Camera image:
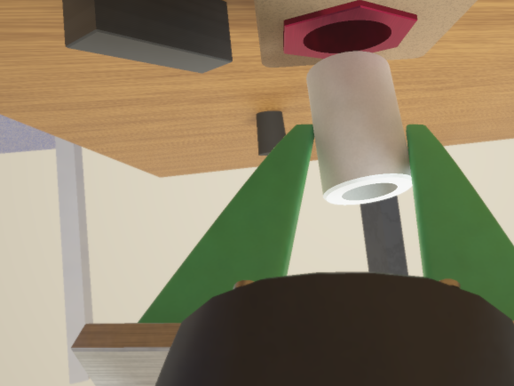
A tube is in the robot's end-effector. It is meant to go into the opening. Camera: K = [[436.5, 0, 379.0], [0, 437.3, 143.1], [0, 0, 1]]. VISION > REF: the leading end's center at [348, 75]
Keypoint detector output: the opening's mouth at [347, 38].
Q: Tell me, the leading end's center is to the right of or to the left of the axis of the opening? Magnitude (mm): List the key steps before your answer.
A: Leading end at [348, 75], opening at [347, 38]
Gap along the axis ≈ 11.2 mm
Pushed straight in, it lands at [344, 46]
Its miss has a component of 4.2 px left
Scale that way ≈ 2.69 px/mm
Offset = 4.2 / 2.69 = 1.6 mm
Final answer: 1.6 mm left
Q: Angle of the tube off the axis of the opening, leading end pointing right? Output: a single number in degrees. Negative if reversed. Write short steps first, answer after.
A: Leading end at [348, 75]
30 mm back along its center line: [361, 148]
If it were straight, that would be at [358, 153]
The difference has a component of 3.7 px right
At about 2.75 px/mm, that's 3.7 / 2.75 = 1.3 mm
Its back end leans asin(1.3 / 30) = 2° that way, so its leading end points left
Final answer: -2
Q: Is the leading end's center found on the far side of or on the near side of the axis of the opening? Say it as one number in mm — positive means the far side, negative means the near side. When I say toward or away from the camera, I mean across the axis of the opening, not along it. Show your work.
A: Leading end at [348, 75], opening at [347, 38]
Gap along the axis ≈ 11.2 mm
Pushed straight in, it lands at [344, 46]
Its miss has a component of 8.3 px to the far side
Scale that way ≈ 0.92 px/mm
Offset = 8.3 / 0.92 = 9.0 mm
Final answer: 9.0
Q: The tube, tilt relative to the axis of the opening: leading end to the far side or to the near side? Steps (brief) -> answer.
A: If it were straight, the tube would be seen about 75° from end-on
It's seen about 60° from end-on
Its back end leans 75 - 60 = 15° to the near side, so its leading end points to the far side
Final answer: Far side
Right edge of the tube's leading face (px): [389, 68]
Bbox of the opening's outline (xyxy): [303, 20, 391, 53]
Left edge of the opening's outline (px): [303, 43]
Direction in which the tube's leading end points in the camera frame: [-0.18, -0.92, 0.35]
